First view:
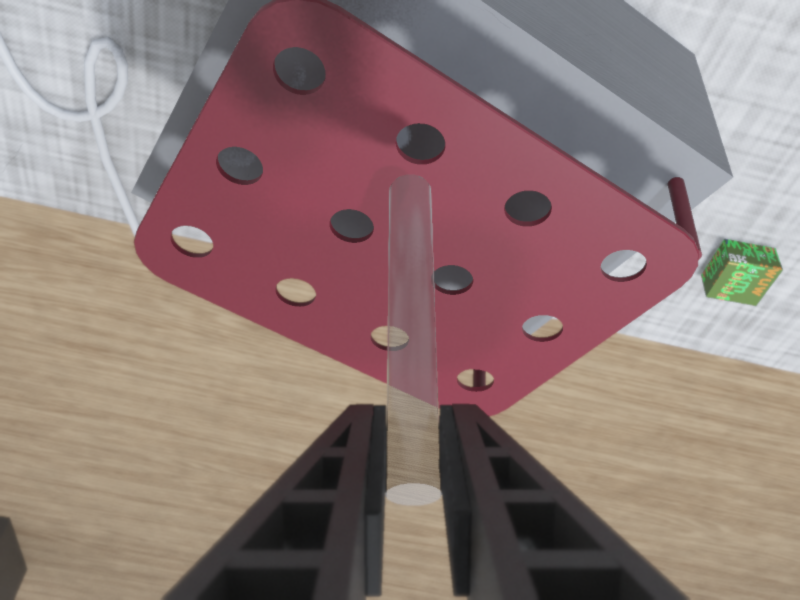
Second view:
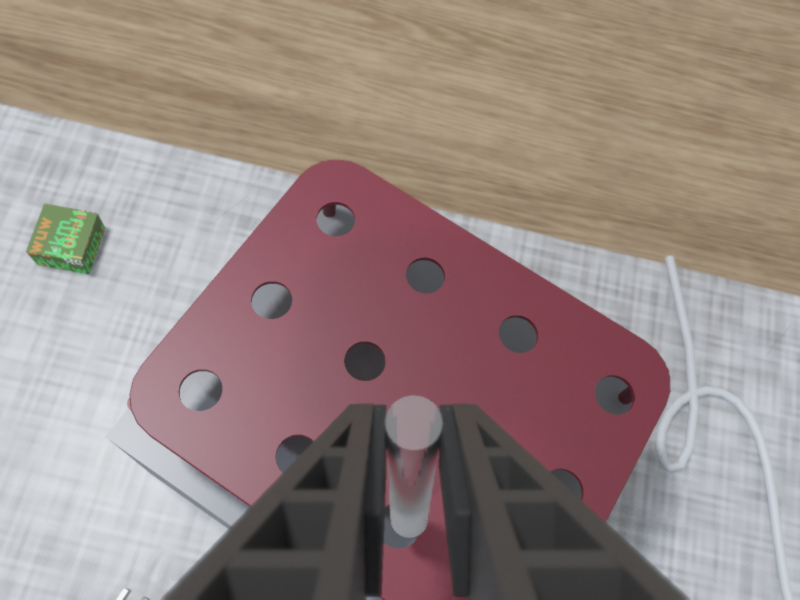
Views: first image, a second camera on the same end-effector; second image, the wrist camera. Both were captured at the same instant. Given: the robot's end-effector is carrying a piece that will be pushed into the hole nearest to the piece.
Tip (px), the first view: x=410, y=188
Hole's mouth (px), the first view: x=420, y=144
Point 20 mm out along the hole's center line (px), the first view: x=414, y=195
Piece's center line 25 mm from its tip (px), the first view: x=411, y=270
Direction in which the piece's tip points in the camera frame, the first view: [0.00, -0.80, 0.60]
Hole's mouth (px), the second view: x=398, y=525
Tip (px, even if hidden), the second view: x=409, y=518
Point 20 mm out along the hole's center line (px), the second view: x=405, y=517
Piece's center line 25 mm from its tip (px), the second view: x=410, y=495
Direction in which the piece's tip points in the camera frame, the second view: [0.00, 0.47, 0.88]
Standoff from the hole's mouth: 18 mm
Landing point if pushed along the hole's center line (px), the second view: x=402, y=526
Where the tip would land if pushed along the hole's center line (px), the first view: x=416, y=143
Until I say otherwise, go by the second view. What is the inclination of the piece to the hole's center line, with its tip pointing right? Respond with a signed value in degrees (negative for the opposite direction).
5.4
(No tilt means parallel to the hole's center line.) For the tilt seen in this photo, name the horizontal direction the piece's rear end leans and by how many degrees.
Left, 5.4°
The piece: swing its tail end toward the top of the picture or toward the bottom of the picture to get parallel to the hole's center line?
Down
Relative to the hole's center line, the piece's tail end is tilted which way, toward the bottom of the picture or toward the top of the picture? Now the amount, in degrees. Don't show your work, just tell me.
Up, 6.0 deg
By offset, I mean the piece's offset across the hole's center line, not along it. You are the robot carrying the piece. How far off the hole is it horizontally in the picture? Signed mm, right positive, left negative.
+1 mm
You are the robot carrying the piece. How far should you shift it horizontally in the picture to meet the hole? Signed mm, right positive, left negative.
-1 mm
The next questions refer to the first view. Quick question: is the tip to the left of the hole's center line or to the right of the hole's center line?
Left
